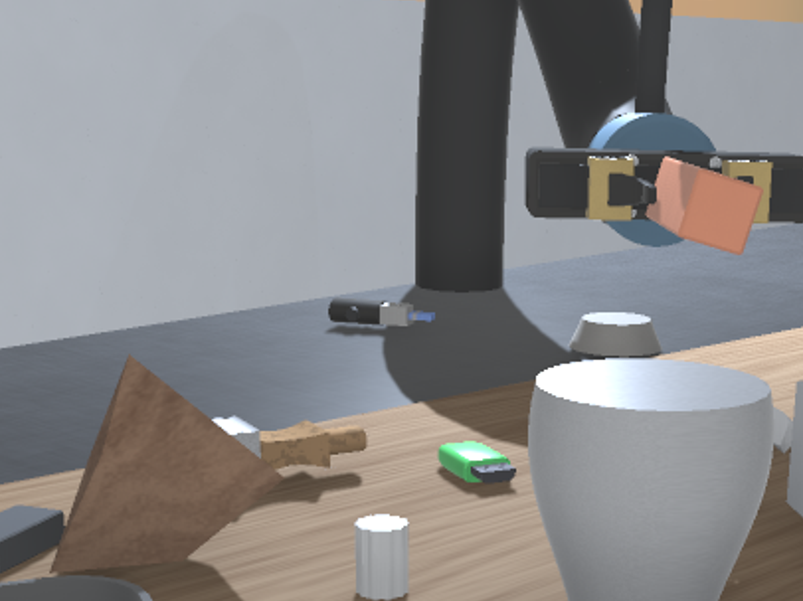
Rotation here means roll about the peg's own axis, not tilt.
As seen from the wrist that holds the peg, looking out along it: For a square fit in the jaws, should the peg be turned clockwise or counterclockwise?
clockwise
